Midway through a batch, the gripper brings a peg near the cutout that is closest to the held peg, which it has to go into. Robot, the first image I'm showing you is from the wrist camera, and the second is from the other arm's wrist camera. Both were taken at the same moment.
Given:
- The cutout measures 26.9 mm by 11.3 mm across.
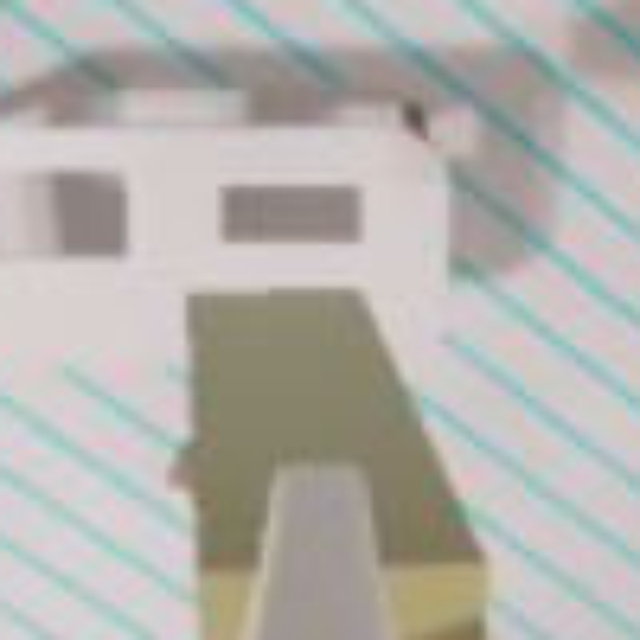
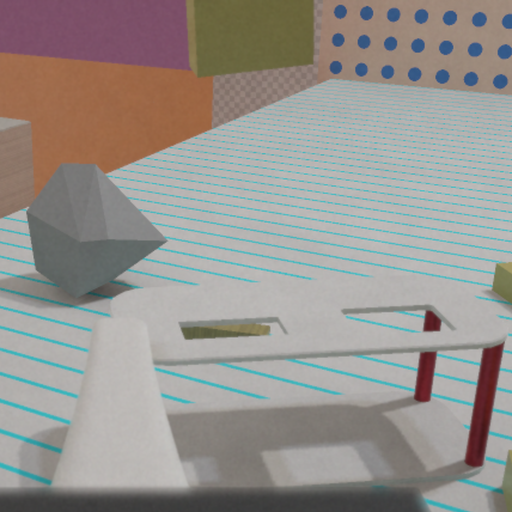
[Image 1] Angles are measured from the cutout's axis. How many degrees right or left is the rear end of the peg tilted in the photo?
4.9° right.

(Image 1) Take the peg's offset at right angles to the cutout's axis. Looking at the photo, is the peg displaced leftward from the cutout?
Yes

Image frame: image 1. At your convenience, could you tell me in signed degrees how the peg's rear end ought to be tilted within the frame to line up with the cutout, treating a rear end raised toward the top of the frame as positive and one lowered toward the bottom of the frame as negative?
-3.5°
